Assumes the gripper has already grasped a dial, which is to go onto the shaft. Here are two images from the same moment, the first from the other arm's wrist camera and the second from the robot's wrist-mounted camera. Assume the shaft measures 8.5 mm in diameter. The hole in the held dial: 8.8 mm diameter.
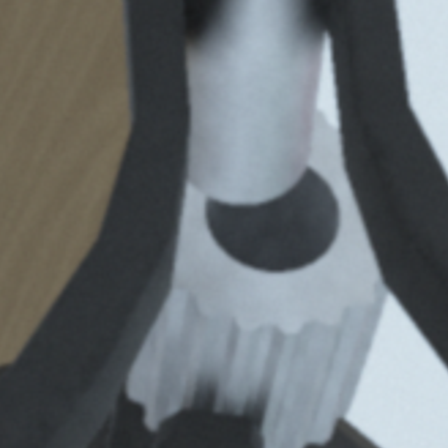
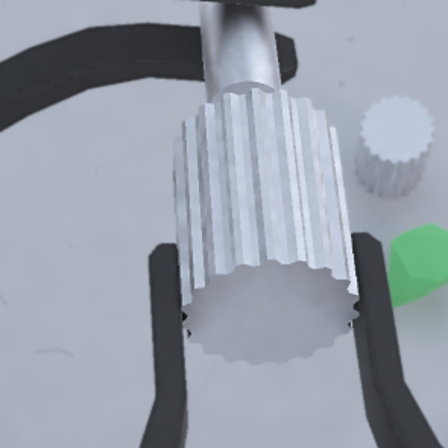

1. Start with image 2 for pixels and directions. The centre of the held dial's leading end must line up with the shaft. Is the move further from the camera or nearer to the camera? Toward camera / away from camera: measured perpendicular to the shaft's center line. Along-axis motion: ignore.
Further
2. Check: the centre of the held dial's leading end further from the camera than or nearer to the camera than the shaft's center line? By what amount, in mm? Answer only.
2.3 mm nearer
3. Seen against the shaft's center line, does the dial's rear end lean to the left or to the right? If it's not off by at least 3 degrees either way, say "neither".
neither
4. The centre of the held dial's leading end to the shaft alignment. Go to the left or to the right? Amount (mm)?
0.5 mm left
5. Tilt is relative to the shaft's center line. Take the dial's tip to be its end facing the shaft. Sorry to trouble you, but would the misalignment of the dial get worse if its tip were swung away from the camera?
No
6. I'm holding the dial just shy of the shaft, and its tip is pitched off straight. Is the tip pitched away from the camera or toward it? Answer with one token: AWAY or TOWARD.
TOWARD
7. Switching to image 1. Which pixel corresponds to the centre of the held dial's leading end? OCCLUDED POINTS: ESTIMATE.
[272, 213]
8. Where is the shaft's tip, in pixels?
[241, 144]
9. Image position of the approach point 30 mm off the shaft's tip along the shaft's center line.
[223, 359]
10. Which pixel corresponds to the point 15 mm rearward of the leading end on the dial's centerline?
[249, 319]
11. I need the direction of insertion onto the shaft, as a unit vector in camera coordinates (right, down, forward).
[-0.02, -0.50, -0.87]
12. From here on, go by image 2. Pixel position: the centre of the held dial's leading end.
[254, 149]
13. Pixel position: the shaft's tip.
[245, 111]
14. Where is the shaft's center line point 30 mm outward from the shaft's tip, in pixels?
[269, 324]
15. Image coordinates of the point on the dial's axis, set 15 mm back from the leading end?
[265, 262]
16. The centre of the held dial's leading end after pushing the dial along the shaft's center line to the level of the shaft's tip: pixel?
[248, 94]
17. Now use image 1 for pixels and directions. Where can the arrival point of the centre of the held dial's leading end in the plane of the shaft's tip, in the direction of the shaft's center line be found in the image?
[280, 144]
